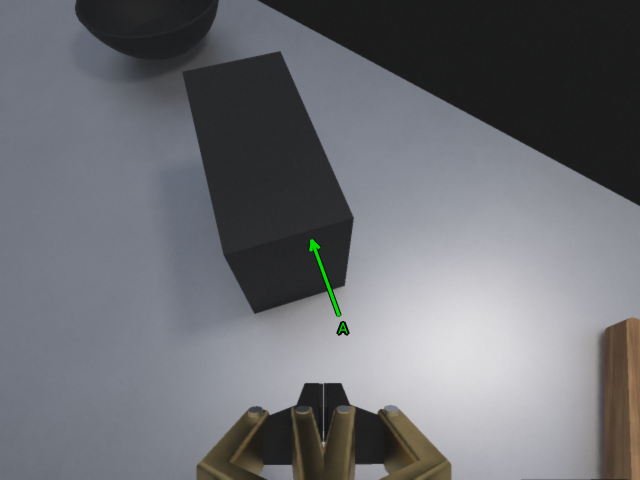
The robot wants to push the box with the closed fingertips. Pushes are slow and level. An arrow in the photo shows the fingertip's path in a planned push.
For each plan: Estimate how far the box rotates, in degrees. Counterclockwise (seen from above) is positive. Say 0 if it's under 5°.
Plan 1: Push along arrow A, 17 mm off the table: 6
